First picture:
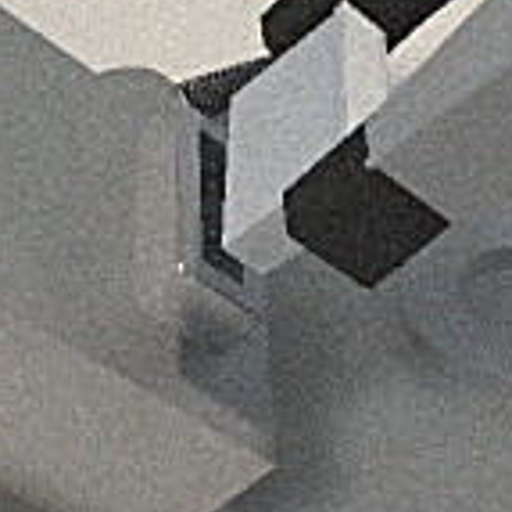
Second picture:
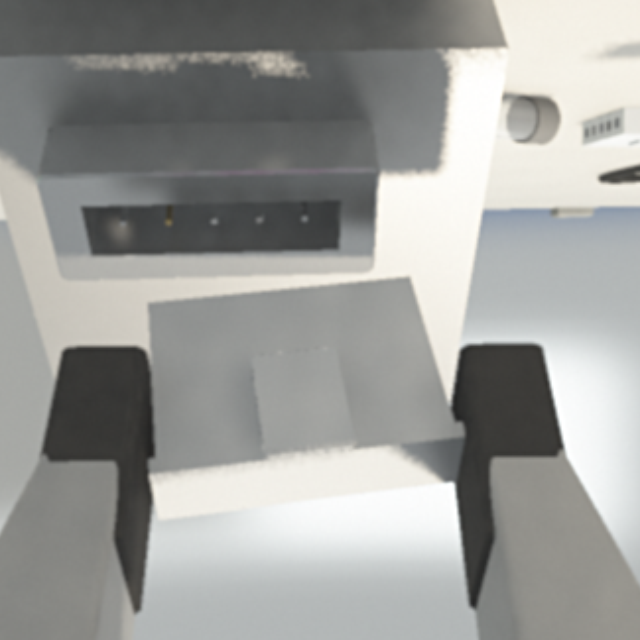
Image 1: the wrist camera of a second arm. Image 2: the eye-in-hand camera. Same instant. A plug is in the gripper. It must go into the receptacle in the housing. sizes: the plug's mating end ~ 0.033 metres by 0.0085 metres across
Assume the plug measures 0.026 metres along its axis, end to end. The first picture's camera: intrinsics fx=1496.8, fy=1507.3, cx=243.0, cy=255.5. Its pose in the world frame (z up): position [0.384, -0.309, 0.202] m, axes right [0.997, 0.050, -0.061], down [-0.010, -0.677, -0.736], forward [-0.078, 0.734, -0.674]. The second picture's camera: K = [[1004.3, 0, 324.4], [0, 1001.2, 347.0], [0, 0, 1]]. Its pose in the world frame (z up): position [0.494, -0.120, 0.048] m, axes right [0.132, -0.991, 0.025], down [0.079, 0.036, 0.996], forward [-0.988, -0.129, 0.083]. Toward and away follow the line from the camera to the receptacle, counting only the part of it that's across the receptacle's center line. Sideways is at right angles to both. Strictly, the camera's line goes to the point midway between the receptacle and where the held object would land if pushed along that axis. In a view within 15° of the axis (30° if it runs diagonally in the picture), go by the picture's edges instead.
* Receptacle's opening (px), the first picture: (220, 203)
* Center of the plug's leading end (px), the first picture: (245, 184)
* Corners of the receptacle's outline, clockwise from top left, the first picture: (198, 127), (236, 154), (244, 286), (202, 259)
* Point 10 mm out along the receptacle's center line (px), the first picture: (262, 167)
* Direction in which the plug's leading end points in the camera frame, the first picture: [-0.68, 0.49, 0.55]
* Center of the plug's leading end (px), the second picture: (281, 310)
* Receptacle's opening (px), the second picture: (214, 228)
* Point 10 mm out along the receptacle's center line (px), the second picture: (212, 282)
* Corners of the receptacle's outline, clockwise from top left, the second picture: (80, 206), (341, 200), (339, 250), (91, 256)
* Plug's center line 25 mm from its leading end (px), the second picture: (309, 470)
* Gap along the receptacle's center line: 10.7 mm
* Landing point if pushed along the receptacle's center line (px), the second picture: (279, 253)
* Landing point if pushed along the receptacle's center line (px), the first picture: (199, 223)

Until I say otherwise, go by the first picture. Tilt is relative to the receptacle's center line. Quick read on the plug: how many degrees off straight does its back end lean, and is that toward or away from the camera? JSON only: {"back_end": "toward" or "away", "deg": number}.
{"back_end": "toward", "deg": 5.2}

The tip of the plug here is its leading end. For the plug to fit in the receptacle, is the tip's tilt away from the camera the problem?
Yes

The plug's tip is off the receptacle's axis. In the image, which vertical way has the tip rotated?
Up

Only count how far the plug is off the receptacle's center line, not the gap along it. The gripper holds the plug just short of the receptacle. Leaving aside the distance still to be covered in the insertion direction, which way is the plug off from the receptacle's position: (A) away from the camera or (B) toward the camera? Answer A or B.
B
